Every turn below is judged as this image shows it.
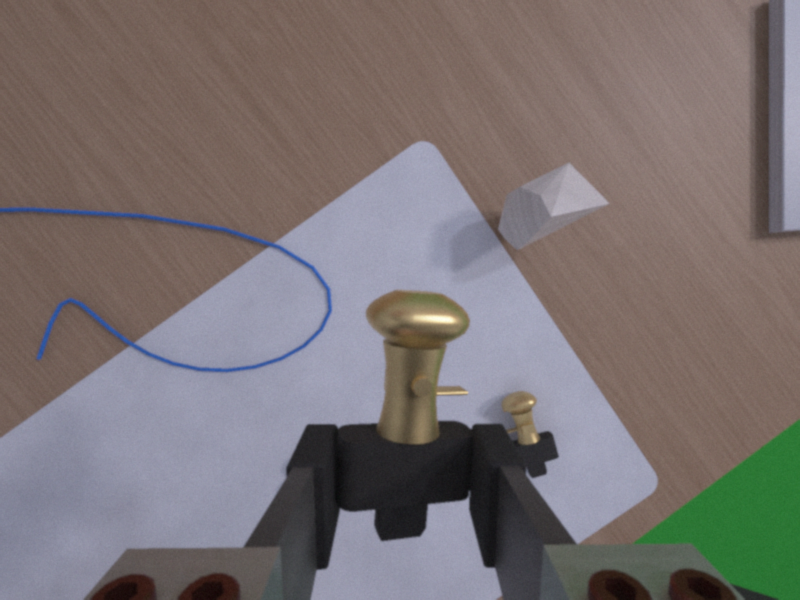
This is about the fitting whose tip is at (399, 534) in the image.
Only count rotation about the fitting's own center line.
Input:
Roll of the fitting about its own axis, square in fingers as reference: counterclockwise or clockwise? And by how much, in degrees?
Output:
16° counterclockwise
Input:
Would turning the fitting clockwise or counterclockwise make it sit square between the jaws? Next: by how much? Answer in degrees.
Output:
16° clockwise
